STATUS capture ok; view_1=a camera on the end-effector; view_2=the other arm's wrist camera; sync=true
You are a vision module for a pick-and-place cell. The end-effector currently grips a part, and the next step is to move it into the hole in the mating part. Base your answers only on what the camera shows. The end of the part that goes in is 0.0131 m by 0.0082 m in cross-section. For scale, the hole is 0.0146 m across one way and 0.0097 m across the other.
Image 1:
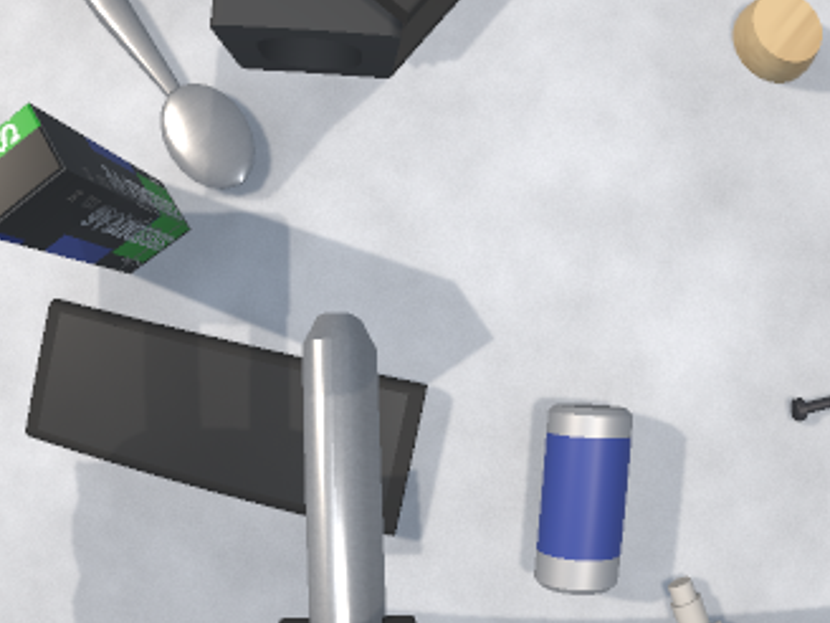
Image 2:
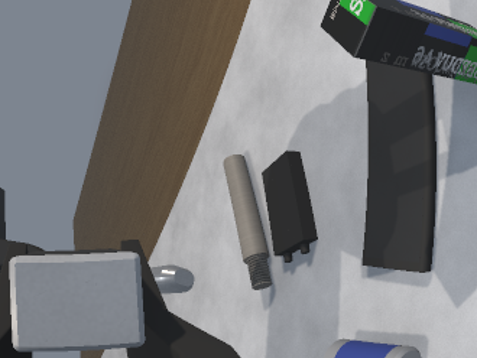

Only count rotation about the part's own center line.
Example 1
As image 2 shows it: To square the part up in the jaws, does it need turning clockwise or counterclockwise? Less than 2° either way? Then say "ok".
counterclockwise
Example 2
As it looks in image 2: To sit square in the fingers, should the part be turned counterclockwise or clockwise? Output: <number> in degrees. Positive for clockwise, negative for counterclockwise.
-22
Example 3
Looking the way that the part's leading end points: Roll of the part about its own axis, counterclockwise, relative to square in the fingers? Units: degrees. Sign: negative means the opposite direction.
+22
